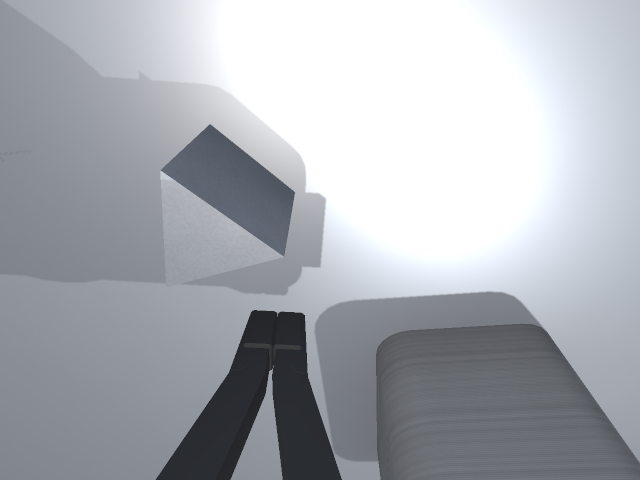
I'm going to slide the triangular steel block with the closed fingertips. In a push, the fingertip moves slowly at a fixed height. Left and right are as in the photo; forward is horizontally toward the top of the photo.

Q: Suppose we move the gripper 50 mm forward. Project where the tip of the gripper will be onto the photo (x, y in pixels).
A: (266, 195)

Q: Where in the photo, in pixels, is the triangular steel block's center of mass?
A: (224, 206)

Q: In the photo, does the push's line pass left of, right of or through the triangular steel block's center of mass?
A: Right of it

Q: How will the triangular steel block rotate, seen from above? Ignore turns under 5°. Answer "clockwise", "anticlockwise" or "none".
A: anticlockwise
